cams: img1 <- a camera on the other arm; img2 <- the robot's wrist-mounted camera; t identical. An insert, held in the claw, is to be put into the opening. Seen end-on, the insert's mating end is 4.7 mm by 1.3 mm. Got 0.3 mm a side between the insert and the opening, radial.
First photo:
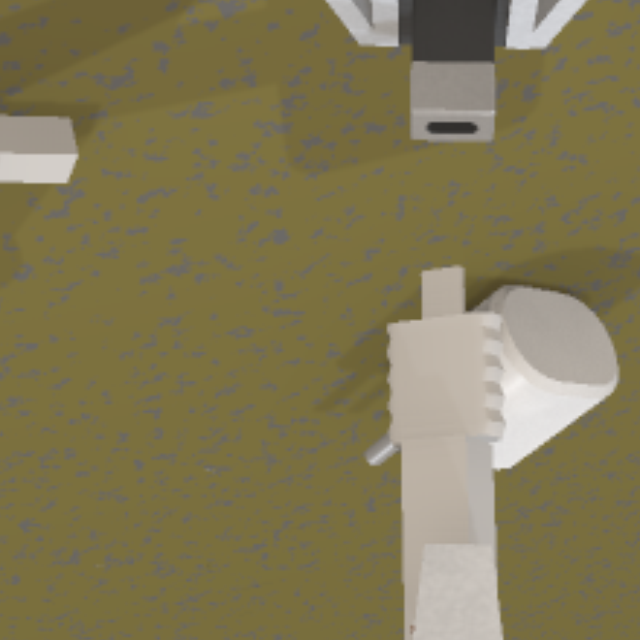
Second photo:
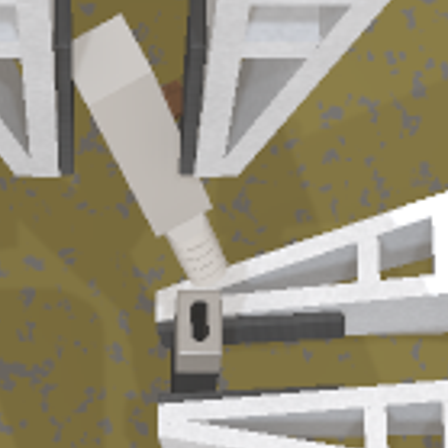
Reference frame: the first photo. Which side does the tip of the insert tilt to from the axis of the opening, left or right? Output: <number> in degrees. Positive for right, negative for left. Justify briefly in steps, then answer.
Tip at [442, 270]
20 mm back along its center line: [447, 459]
If it were straight, that would be at [440, 446]
The difference has a component of 7.6 px right
At about 9.95 px/mm, that's 7.6 / 9.95 = 0.8 mm
Its rear end leans asin(0.8 / 20) = 2° that way, so its tip points left
=> -2
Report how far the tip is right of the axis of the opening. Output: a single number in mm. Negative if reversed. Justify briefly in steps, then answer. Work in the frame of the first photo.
Tip at [442, 270], opening at [452, 128]
Gap along the axis ≈ 17.2 mm
Pushed straight in, it lands at [444, 131]
Its miss has a component of 7.7 px left
Scale that way ≈ 9.17 px/mm
Offset = 7.7 / 9.17 = 0.8 mm
=> -0.8
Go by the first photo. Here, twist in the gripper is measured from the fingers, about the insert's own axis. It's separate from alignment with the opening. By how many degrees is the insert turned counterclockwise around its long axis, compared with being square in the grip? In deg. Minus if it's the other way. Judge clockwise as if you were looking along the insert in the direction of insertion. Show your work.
Across its tip, its midline runs from [421, 272] to [463, 267]
Square in the fingers, that would run from [419, 270] to [465, 269]
So it's rolled about 25° counterclockwise
=> 25
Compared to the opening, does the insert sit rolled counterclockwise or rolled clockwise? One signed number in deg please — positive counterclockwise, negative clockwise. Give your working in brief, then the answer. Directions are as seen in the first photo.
Across its tip, its midline runs from [421, 272] to [463, 267]
Matched to the opening, that would run from [419, 270] to [465, 269]
So it's rolled about 25° counterclockwise
=> 25
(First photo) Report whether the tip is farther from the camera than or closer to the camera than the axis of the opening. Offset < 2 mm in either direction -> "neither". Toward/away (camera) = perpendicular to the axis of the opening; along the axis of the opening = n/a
neither
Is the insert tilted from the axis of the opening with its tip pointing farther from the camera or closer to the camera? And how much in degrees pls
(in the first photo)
Closer, 14°
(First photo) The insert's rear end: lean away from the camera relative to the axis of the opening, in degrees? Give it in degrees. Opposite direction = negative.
14
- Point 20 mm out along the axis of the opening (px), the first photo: [450, 289]
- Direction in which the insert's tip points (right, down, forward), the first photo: [-0.02, -0.97, 0.24]
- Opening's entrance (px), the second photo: [199, 320]
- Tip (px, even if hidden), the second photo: [200, 258]
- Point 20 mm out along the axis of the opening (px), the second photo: [208, 255]
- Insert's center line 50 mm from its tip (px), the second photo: [105, 62]
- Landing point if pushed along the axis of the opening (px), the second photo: [193, 314]
